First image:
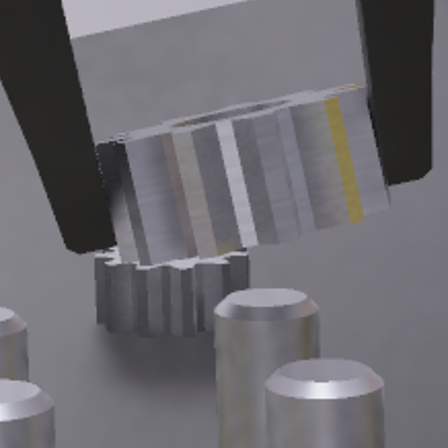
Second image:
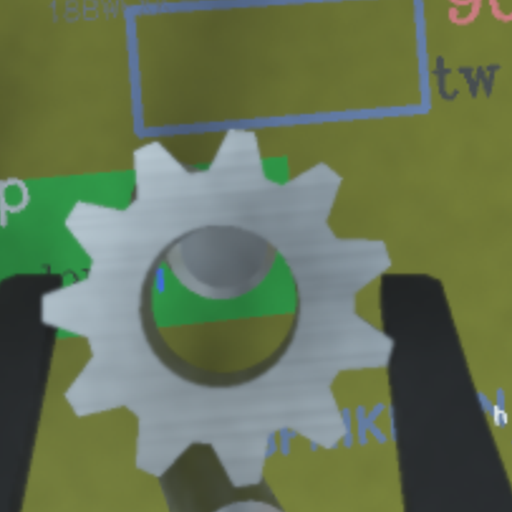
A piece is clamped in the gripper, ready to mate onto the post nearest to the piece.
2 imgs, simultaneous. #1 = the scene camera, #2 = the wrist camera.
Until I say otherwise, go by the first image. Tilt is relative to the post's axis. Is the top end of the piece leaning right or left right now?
Left
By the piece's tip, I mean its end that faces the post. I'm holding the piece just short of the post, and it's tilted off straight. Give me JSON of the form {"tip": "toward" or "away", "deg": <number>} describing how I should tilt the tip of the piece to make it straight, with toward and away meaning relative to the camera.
{"tip": "away", "deg": 5}
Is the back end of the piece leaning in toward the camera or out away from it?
away
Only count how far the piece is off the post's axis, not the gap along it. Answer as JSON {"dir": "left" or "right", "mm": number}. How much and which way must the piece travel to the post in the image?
{"dir": "right", "mm": 1}
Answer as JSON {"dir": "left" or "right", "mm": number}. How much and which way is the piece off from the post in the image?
{"dir": "left", "mm": 1}
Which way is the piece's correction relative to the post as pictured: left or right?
Right
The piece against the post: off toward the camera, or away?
toward the camera
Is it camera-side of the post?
Yes.
